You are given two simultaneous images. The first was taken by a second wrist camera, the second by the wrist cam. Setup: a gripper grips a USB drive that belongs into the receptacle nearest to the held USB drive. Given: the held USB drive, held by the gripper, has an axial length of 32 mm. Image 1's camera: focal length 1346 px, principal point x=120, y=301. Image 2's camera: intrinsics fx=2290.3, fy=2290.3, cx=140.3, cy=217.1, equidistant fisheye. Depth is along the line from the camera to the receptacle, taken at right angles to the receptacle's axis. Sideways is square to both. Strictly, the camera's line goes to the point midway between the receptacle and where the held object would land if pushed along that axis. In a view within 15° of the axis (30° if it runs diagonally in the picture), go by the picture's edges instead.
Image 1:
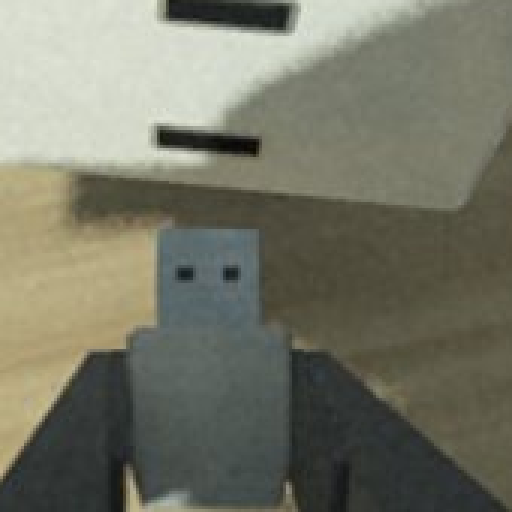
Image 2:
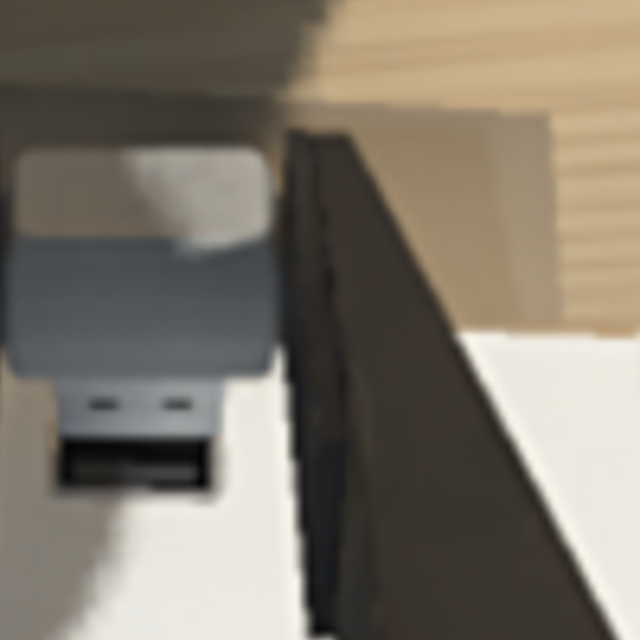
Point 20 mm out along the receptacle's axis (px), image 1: x=193, y=297
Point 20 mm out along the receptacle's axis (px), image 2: x=165, y=387
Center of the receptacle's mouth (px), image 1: x=208, y=141
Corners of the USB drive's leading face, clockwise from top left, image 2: x=59, y=379, x=222, y=379, x=223, y=435, x=58, y=435
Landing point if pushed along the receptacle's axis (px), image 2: x=125, y=447
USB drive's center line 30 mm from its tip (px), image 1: x=210, y=491
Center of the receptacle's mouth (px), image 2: x=135, y=460
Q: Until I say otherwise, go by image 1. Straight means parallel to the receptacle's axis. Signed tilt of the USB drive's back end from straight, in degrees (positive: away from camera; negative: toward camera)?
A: +8°
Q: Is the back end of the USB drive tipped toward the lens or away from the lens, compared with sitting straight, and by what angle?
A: Away from the lens, 8°
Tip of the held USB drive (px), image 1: x=206, y=231
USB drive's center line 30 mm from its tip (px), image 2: x=140, y=209
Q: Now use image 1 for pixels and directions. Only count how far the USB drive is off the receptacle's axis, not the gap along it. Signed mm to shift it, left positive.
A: 0.8 mm
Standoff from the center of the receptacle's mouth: 11.3 mm
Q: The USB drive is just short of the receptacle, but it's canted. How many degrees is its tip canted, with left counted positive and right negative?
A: +6°
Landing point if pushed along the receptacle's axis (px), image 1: x=214, y=146
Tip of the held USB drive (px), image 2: x=140, y=407
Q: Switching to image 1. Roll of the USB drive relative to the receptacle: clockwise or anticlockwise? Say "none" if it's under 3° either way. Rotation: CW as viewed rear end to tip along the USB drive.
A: none
